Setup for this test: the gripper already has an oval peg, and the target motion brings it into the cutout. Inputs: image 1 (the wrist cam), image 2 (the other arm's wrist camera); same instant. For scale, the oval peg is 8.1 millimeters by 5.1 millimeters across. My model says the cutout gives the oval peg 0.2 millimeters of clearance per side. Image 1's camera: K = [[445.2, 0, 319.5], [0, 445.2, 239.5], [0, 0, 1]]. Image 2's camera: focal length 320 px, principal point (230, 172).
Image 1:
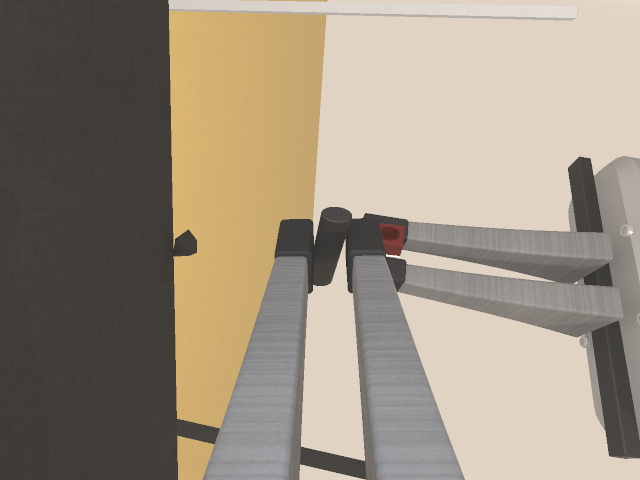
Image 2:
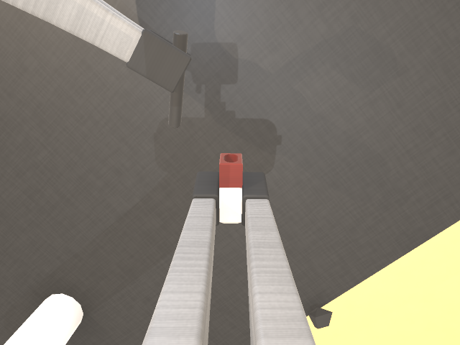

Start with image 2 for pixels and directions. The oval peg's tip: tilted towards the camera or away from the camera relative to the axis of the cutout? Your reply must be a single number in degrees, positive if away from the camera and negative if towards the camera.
+8.8
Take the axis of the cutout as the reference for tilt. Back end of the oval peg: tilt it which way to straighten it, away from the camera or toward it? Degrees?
Away from the camera, 8.8°
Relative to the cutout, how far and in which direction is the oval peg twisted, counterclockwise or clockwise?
It's twisted 7.8° counterclockwise.
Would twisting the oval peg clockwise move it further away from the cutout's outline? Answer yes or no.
No
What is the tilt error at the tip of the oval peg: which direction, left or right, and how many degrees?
Left, 7.4°
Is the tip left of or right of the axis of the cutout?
left
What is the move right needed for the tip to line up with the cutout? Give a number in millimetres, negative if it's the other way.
+20.7
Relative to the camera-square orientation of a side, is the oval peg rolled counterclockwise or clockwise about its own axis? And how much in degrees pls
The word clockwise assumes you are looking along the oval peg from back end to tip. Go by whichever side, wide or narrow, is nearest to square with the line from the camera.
clockwise, 0.1°
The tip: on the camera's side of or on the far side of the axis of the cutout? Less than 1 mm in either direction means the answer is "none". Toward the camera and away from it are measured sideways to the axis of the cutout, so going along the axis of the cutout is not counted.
far side
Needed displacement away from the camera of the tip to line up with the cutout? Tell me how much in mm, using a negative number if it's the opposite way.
-23.5
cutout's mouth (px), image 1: (388, 233)
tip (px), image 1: (319, 279)
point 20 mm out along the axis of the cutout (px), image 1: (395, 203)
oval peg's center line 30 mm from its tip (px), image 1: (334, 224)
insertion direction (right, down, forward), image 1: [0.03, 0.46, 0.89]
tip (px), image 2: (174, 124)
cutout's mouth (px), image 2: (231, 158)
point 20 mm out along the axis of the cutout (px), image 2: (231, 100)
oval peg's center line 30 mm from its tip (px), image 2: (179, 46)
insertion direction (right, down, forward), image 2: [-0.01, 0.92, 0.39]
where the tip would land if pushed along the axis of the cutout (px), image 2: (175, 139)
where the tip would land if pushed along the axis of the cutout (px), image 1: (319, 286)
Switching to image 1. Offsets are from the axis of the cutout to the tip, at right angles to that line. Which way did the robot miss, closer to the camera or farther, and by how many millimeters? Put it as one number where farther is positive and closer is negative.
-22.8 mm
